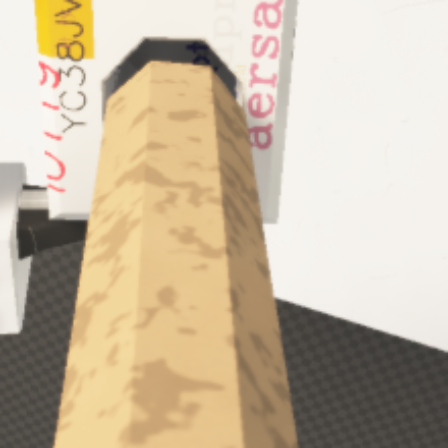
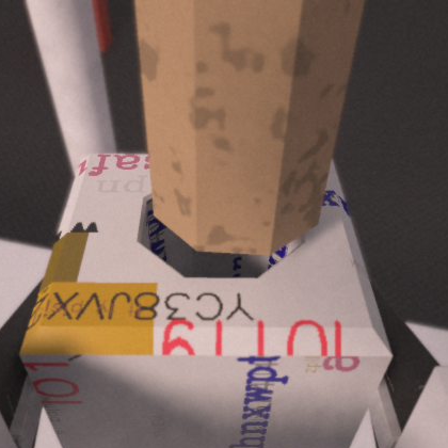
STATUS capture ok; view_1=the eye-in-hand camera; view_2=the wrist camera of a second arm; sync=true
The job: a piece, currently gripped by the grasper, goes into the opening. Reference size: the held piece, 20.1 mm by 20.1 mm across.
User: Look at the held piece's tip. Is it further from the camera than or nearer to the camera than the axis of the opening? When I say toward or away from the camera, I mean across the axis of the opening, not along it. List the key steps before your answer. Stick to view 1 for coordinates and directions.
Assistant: View 1: tip at (174, 134), opening at (173, 113)
View 2: tip at (236, 199), opening at (220, 218)
Let g be the gap along the axis, d the offset away from view 1's camera, and s the offset to the right in view 1
s ≈ 0.3 mm
In view 1 it looks 2.9 mm out along the axis: 0.33 g + 0.94 d = 2.9
In view 2 it looks 2.6 mm out along the axis: 0.76 g + 0.65 s = 2.6
Solving: g = 3.2 mm, d = 2.0 mm
So: Further

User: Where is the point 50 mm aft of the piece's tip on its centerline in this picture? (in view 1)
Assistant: (174, 306)

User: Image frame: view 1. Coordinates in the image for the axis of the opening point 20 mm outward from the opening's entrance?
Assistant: (170, 166)

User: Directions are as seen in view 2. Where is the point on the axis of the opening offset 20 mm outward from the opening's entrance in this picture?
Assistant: (224, 73)

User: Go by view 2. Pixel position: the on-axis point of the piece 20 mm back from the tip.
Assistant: (245, 41)

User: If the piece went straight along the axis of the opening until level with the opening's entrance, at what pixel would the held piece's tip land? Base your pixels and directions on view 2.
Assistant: (235, 217)

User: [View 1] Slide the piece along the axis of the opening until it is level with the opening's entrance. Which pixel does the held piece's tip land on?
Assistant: (174, 126)
